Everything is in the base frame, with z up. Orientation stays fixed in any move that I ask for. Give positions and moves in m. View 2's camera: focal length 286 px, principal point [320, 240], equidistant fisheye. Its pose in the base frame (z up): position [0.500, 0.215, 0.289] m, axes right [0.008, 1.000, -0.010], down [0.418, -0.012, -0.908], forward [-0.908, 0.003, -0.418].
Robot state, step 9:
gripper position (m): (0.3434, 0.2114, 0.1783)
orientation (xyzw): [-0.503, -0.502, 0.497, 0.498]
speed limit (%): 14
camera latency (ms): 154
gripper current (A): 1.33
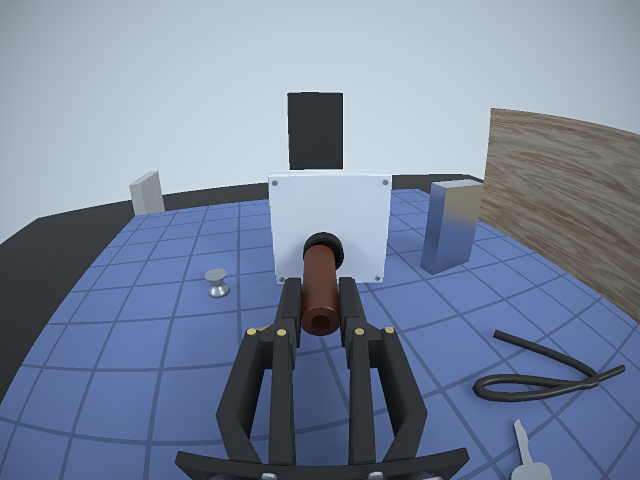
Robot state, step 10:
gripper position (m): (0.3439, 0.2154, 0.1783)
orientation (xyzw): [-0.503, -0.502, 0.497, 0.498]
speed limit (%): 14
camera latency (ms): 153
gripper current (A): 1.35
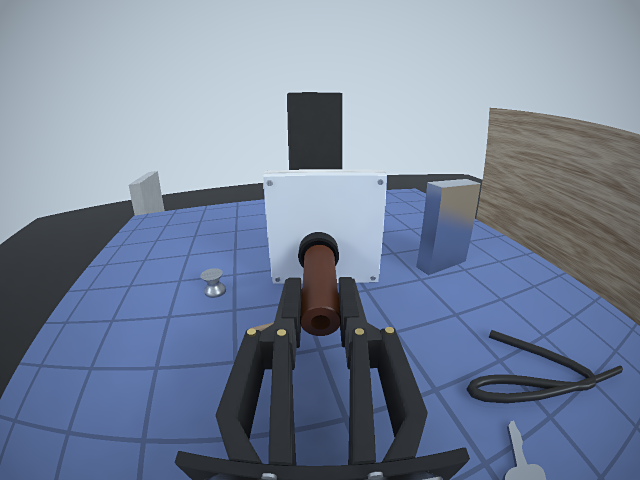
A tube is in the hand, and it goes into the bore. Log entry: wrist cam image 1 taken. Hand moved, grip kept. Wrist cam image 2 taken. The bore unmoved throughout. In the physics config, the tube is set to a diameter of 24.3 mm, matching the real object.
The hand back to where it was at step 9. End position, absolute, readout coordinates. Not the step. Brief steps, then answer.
Now at (0.3439, 0.2154, 0.1783)
Move by (-0.0005, -0.0040, 0.0000)
x: 0.3439 - 0.0005 = 0.3434
y: 0.2154 - 0.0040 = 0.2114
z: 0.1783 + 0.0000 = 0.1783
=> (0.3434, 0.2114, 0.1783)
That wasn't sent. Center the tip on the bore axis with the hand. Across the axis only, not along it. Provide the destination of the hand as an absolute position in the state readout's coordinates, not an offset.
(0.3439, 0.2148, 0.1785)
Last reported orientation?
[-0.503, -0.502, 0.497, 0.498]
